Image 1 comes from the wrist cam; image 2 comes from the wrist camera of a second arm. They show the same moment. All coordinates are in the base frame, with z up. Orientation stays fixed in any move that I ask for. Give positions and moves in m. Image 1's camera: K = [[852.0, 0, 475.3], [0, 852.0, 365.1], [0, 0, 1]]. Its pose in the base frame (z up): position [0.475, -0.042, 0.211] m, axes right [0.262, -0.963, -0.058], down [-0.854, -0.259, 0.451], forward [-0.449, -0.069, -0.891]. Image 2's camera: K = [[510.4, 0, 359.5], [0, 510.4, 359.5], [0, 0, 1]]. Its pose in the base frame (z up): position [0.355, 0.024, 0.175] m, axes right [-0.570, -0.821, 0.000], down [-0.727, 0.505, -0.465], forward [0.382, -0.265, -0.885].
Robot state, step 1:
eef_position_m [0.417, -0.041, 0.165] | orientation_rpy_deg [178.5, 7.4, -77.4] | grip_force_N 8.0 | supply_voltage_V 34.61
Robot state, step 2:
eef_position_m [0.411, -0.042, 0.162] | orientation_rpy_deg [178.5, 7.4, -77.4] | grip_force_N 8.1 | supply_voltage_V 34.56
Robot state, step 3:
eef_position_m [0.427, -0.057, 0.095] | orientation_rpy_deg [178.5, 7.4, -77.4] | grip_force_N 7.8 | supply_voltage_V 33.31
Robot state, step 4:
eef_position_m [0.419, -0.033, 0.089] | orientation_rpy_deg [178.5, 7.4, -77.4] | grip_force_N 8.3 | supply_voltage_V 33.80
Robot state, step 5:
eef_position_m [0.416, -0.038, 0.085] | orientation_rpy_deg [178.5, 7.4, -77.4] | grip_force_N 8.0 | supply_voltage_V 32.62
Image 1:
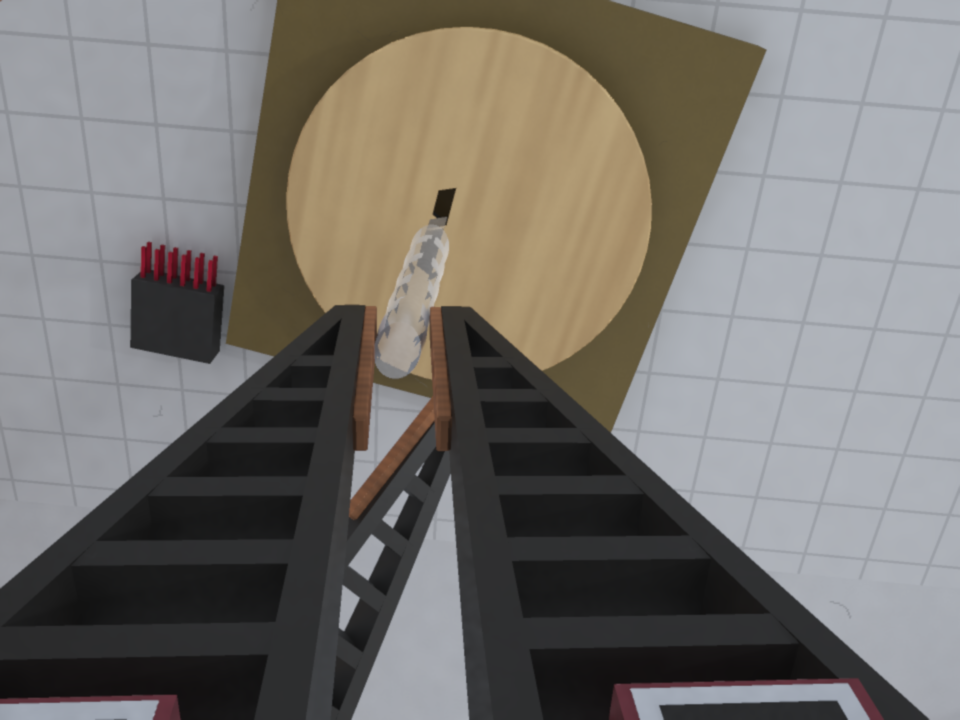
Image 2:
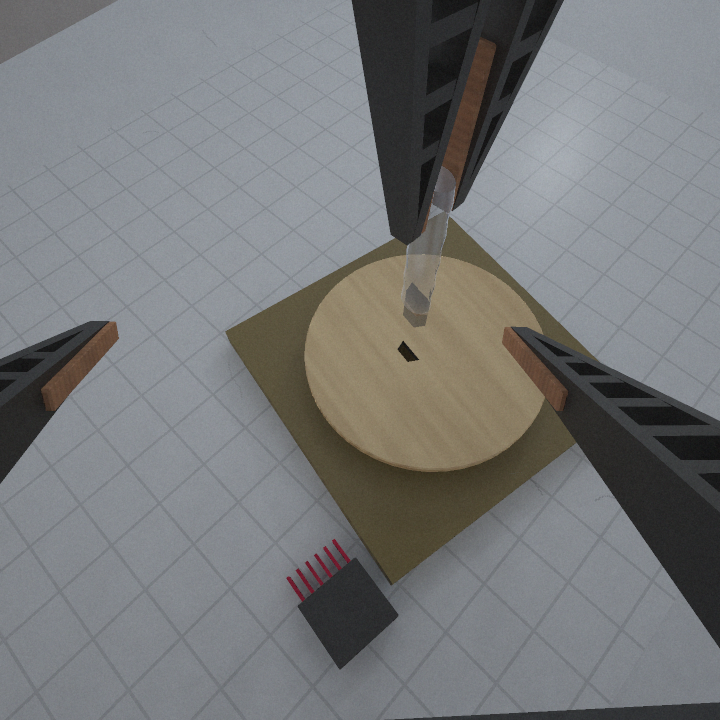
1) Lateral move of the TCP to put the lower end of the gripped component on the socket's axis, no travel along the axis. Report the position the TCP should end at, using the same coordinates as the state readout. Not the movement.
[0.416, -0.038, 0.085]
